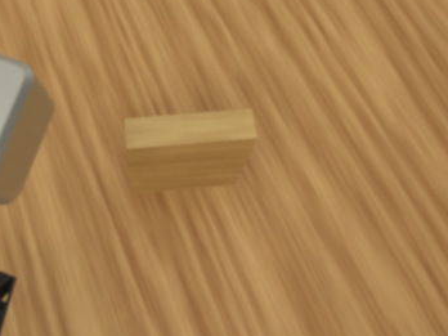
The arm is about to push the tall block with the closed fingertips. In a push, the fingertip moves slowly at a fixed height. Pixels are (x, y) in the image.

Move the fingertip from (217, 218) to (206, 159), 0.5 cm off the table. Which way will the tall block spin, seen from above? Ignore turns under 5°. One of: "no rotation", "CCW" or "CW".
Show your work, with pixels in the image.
In the image, it goes mostly up.
The center of mass is at (185, 155). Projected to the push's height, it's at (182, 174).
The push's line passes right of the center of mass.
Pushing up, right of the center of mass, turns it counterclockwise.
Answer: CCW
